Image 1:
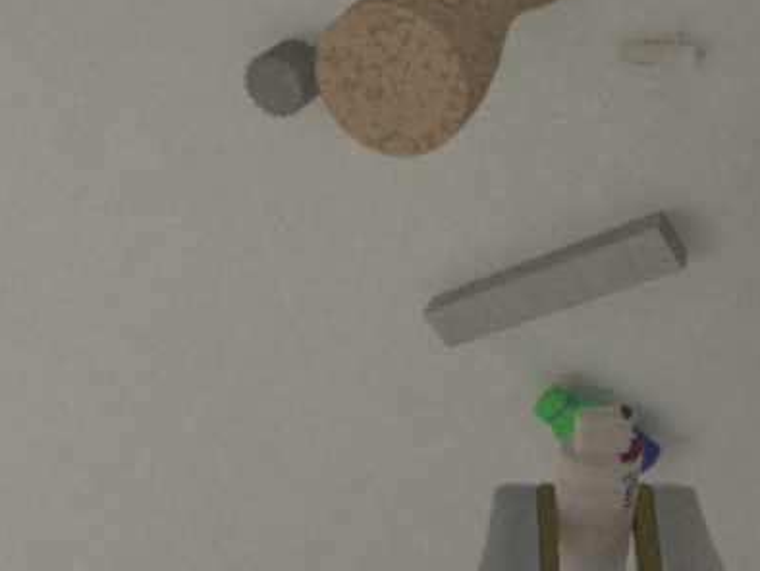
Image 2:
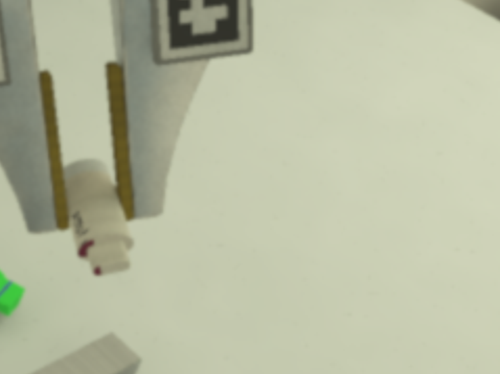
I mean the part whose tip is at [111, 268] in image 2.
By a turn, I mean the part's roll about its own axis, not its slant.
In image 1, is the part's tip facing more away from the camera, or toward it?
toward
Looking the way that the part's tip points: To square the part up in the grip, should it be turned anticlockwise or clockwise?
anticlockwise
